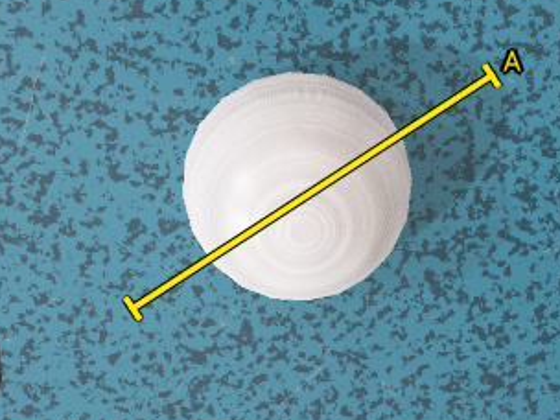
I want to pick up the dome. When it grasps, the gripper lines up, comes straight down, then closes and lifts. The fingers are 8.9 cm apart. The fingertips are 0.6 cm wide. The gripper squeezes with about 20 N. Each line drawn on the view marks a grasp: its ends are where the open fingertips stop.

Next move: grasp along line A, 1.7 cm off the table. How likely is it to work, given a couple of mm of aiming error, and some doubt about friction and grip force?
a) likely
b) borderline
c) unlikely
c
